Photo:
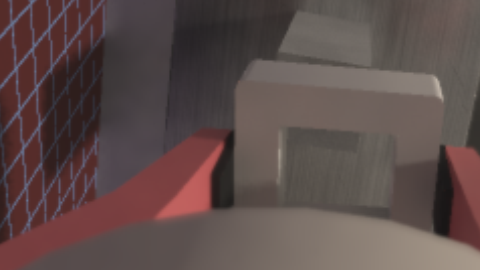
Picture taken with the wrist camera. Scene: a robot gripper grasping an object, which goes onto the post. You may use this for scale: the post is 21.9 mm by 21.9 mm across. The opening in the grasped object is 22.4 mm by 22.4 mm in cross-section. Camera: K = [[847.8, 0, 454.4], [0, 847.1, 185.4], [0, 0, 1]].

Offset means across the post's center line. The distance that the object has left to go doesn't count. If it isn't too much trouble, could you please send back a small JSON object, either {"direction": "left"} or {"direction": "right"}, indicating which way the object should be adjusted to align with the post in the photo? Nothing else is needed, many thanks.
{"direction": "left"}
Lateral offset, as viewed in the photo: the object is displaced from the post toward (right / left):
Right
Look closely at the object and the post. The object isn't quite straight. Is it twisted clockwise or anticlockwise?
anticlockwise
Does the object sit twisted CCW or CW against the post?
It sits twisted 5° CCW.
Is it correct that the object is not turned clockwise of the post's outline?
Yes
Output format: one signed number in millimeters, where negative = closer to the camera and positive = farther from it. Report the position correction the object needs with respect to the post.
-3.2
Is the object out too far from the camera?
Yes
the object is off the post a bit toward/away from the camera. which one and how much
away, 3.2 mm
